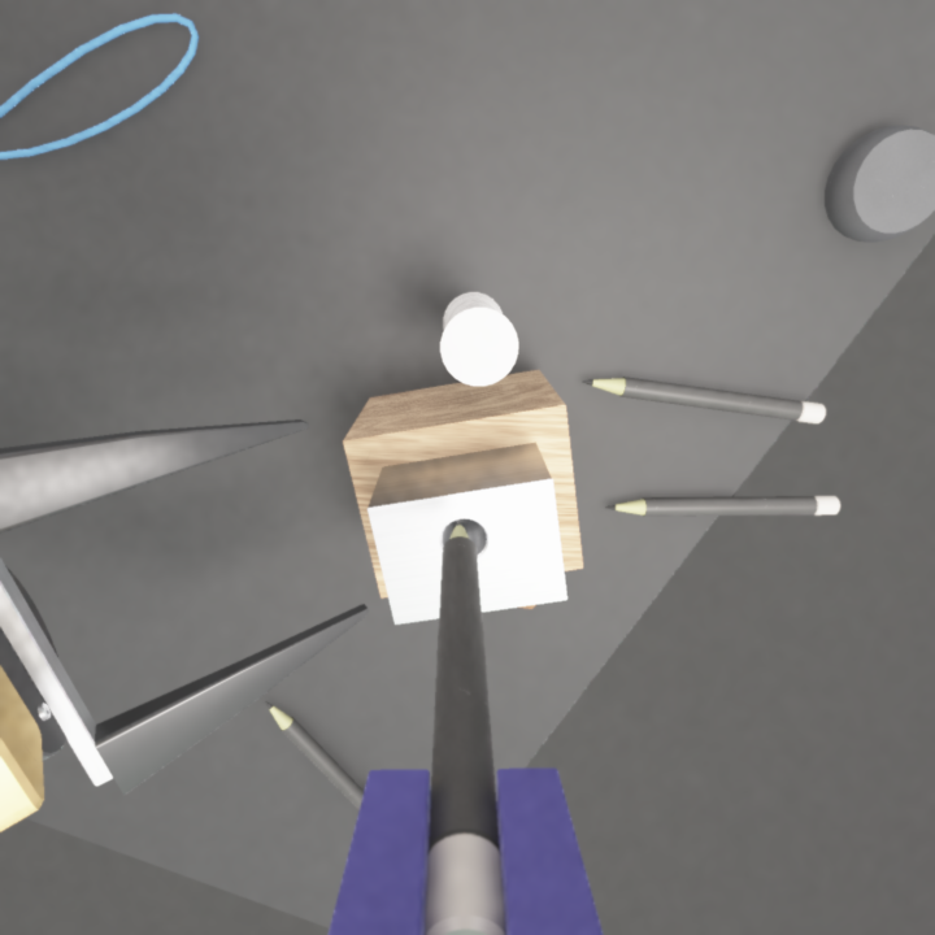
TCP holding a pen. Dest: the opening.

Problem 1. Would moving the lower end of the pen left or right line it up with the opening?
right

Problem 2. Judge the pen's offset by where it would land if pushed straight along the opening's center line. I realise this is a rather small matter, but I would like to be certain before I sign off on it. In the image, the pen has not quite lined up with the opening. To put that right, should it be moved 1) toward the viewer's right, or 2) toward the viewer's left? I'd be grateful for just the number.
1

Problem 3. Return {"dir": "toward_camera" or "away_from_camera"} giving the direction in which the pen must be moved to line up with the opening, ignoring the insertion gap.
{"dir": "away_from_camera"}
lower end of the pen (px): [459, 522]
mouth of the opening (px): [464, 540]
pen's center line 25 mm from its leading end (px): [459, 557]
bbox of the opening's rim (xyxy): [441, 520, 486, 560]
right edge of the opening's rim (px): [486, 540]
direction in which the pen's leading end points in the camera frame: [0.00, -0.34, 0.94]
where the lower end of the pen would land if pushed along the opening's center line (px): [459, 509]
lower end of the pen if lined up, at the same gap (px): [464, 555]
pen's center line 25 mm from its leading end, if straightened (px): [459, 558]
